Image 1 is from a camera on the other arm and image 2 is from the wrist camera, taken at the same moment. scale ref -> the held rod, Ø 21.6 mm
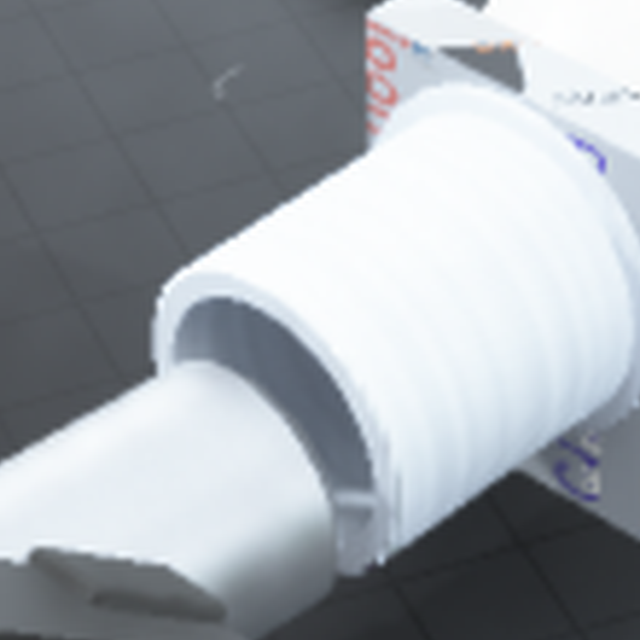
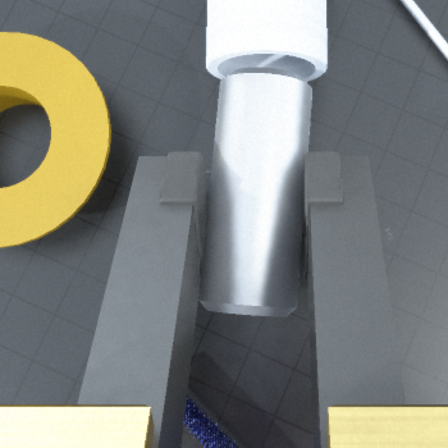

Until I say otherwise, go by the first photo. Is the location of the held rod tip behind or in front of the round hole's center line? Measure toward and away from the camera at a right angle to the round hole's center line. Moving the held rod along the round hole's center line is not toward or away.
Behind

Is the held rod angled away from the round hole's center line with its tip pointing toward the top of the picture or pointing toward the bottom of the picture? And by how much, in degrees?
Down, 3°

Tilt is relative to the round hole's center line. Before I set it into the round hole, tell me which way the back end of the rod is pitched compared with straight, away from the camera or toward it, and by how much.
Away from the camera by 3°
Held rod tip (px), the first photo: (266, 472)
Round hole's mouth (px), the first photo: (271, 424)
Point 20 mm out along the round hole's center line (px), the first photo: (83, 550)
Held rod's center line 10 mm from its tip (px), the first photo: (168, 530)
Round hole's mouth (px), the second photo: (266, 69)
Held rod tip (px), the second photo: (267, 79)
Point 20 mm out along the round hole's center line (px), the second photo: (266, 156)
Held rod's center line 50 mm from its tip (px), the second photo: (248, 297)
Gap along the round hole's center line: 1 mm
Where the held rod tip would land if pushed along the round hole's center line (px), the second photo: (267, 75)
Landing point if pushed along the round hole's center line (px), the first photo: (274, 467)
